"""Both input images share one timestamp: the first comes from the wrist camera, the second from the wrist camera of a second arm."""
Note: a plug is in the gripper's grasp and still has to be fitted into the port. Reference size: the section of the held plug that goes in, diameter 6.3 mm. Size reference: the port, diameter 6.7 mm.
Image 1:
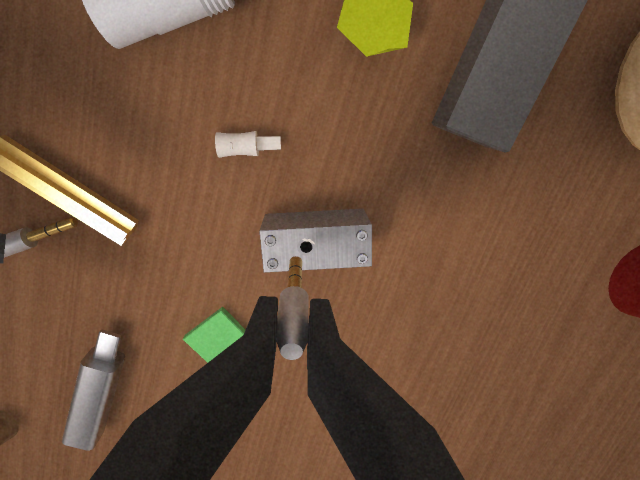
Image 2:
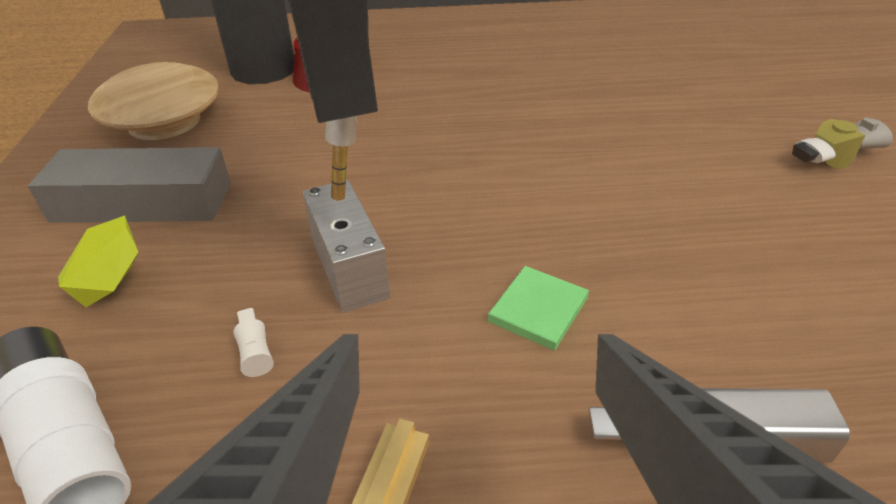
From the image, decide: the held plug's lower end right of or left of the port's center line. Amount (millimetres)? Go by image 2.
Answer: 0.5 mm right
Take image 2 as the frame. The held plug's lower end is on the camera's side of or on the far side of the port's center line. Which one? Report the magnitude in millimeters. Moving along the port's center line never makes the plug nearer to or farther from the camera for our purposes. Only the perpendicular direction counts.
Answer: 5.1 mm to the camera's side
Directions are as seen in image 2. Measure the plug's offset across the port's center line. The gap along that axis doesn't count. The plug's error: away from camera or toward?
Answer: Toward the camera.
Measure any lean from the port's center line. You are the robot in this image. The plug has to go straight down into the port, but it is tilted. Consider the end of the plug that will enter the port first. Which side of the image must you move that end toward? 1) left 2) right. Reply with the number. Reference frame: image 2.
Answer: 2
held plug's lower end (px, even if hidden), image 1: (295, 260)
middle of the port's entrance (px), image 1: (306, 247)
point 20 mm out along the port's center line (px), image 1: (306, 261)
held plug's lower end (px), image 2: (338, 198)
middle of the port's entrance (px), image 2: (341, 224)
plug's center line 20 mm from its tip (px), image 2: (339, 159)
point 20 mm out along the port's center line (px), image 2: (335, 190)
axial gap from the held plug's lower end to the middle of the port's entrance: 19.2 mm
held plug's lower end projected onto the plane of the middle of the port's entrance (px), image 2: (343, 231)
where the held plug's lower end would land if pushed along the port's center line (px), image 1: (296, 246)
